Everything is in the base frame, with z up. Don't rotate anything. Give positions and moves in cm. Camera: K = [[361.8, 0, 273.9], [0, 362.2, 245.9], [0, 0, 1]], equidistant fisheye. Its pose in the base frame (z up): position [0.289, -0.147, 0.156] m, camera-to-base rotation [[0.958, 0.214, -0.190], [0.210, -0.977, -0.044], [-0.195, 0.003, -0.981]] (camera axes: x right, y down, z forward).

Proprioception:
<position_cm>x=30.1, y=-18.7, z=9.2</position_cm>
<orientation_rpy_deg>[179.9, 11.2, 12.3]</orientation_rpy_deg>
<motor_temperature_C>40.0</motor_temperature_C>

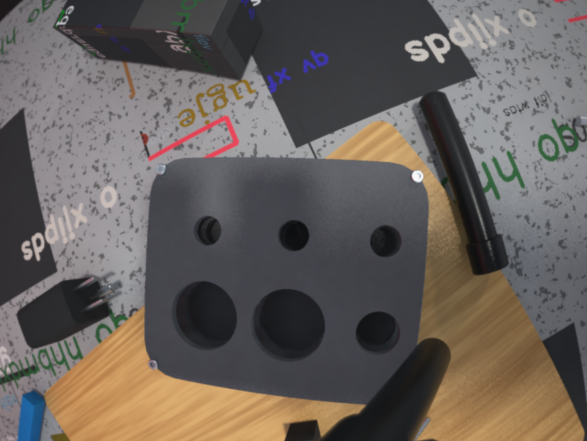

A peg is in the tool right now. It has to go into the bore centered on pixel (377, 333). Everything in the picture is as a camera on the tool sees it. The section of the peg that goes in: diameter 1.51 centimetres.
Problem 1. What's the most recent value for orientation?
[179.9, 11.2, 12.3]

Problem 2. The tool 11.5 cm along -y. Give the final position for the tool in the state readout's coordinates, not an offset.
x=30.1, y=-30.2, z=9.2
